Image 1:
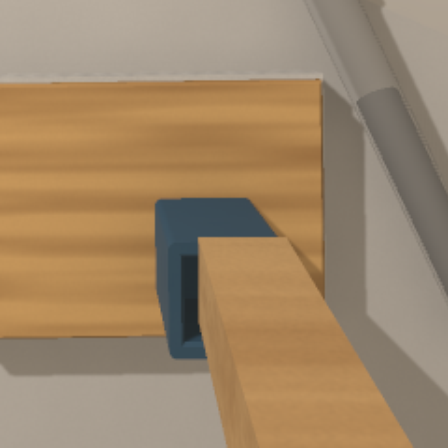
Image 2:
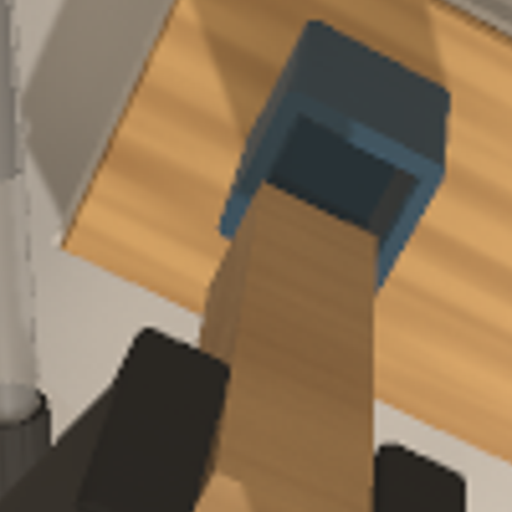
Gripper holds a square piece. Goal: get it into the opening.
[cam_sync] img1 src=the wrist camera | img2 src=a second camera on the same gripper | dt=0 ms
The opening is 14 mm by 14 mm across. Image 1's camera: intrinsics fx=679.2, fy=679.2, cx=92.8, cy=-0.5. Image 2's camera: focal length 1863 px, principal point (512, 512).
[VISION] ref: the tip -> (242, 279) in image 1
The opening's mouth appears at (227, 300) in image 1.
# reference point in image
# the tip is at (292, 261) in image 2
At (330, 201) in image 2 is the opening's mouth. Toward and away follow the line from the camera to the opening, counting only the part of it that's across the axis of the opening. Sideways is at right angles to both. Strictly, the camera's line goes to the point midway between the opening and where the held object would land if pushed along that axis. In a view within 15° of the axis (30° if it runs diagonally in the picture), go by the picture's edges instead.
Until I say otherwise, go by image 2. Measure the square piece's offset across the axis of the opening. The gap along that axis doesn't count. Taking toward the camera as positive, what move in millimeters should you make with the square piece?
5.3 mm
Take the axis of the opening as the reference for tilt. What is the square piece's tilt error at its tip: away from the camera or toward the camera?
The tip is off by 3° away from the camera.
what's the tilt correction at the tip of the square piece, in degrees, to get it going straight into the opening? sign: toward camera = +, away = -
+3°
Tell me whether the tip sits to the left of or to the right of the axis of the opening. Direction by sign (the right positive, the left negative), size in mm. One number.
-2.7
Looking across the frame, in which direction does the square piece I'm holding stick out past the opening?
To the left.
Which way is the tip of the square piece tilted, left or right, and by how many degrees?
Left, 3 degrees
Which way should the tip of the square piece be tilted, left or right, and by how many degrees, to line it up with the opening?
Right, 3 degrees
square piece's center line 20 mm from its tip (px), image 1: (271, 354)
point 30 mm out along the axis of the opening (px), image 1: (276, 411)
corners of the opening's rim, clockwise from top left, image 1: (184, 258), (269, 257), (270, 342), (185, 343)
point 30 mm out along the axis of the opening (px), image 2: (304, 324)
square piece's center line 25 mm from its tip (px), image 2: (280, 362)
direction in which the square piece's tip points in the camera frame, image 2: [-0.06, -0.51, 0.86]
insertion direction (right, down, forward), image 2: [0.00, -0.54, 0.84]
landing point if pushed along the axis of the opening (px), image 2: (297, 239)
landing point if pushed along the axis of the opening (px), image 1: (234, 264)
